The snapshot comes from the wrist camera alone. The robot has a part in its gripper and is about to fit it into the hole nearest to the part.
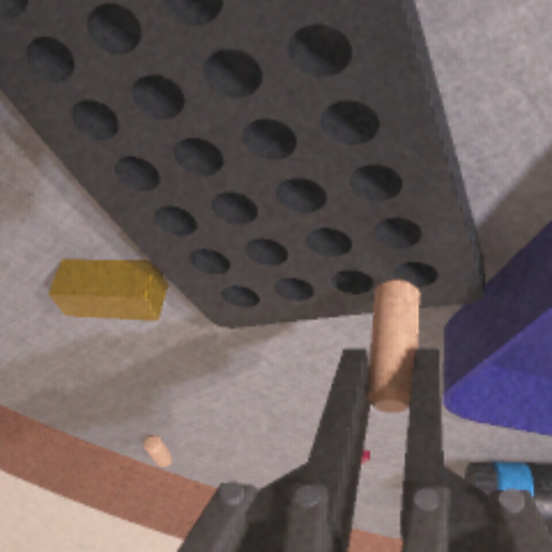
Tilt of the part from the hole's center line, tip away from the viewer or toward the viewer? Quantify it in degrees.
1° away

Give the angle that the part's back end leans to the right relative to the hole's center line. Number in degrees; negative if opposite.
0
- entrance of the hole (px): (415, 274)
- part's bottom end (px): (397, 287)
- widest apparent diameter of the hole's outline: 44 px
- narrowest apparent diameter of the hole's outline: 25 px
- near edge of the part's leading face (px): (398, 279)
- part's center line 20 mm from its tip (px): (393, 354)
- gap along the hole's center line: 5.2 mm
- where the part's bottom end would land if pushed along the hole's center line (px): (399, 271)
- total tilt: 1°
